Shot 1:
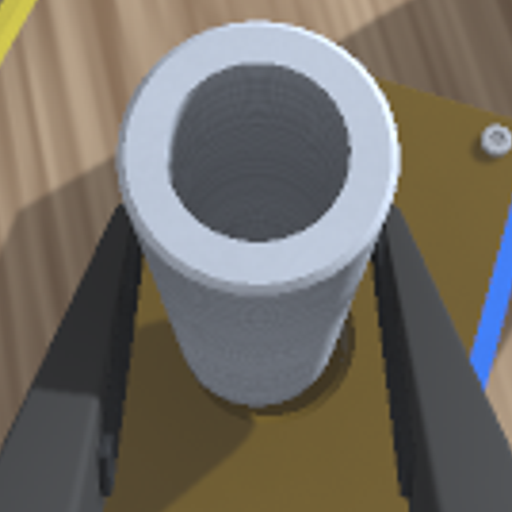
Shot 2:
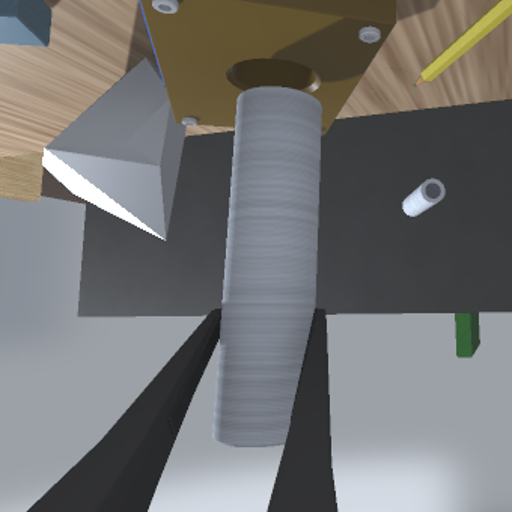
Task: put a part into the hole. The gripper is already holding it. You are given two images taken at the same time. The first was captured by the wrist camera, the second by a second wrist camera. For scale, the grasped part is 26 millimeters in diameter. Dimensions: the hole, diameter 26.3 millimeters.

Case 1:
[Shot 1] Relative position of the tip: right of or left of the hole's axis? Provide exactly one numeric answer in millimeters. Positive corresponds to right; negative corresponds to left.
-1.9
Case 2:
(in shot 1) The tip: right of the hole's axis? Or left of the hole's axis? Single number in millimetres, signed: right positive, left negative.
-1.9
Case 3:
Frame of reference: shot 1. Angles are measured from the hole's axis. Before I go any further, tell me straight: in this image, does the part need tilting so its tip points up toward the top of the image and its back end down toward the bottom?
No
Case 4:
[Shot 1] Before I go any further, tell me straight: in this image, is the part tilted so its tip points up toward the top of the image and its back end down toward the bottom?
Yes
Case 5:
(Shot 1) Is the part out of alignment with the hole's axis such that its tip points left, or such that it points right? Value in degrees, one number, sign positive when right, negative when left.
-1
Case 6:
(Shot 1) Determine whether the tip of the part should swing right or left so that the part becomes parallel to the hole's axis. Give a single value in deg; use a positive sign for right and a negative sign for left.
1
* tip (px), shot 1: [257, 323]
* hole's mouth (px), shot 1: [269, 334]
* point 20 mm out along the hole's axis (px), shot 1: [267, 307]
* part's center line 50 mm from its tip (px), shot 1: [257, 258]
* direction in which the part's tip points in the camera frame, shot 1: [0.00, 0.37, 0.93]
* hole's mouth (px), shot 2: [274, 79]
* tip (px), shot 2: [280, 105]
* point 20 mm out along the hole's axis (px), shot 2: [273, 140]
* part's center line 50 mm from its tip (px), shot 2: [272, 264]
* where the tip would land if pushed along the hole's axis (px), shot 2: [280, 79]
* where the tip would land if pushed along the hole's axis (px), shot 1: [258, 334]
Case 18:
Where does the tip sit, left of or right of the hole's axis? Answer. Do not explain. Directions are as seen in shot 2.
right
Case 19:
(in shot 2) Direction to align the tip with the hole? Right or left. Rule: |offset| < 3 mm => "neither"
neither
